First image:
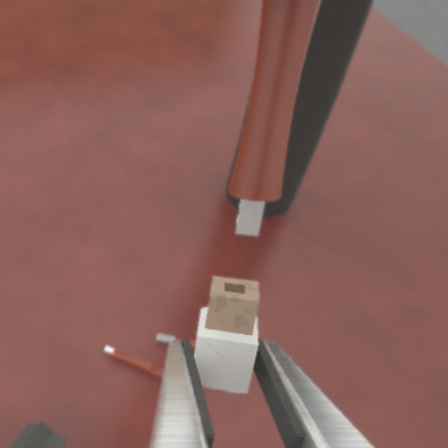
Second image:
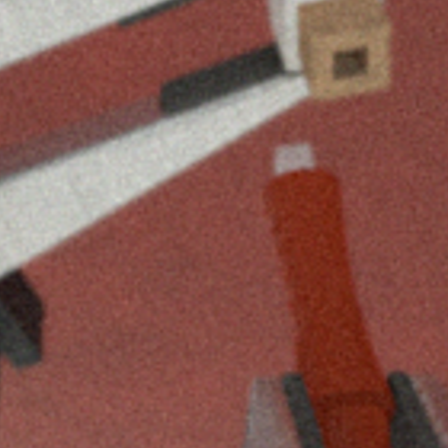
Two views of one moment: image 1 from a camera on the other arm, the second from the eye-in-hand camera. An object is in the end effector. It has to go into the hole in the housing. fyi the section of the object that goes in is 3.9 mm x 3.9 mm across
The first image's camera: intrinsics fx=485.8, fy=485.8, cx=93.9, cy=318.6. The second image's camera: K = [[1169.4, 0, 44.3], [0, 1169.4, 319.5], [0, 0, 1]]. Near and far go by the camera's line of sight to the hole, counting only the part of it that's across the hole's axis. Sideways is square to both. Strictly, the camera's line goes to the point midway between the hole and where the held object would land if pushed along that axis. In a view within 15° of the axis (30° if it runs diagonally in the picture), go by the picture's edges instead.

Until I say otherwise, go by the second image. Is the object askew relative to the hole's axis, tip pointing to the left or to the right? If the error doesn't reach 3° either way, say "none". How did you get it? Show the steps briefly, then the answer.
Tip at (292,157)
30 mm back along its center line: (331,343)
If it were straight, that would be at (350,341)
The difference has a component of 18.5 px to the left
At about 9.96 px/mm, that's 18.5 / 9.96 = 1.9 mm
Its rear end leans asin(1.9 / 30) = 4° that way, so its tip points to the right
Final answer: Right
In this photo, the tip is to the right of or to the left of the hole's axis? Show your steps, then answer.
Tip at (292,157), hole at (350,63)
Gap along the axis ≈ 16.7 mm
Pushed straight in, it lands at (266,76)
Its miss has a component of 82.9 px to the left
Scale that way ≈ 8.01 px/mm
Offset = 82.9 / 8.01 = 10.3 mm
Final answer: Left
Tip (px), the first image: (246,230)
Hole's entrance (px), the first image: (235,288)
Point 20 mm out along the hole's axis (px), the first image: (252,197)
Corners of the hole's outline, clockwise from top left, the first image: (224,282), (245,285), (245,293), (224,291)
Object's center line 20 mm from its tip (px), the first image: (269,113)
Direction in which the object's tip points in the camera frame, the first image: [0.00, 0.83, 0.55]
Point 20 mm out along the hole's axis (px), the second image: (390,161)
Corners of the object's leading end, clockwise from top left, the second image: (275,147), (308,142), (309,167), (276,171)
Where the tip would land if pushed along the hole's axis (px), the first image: (231,310)
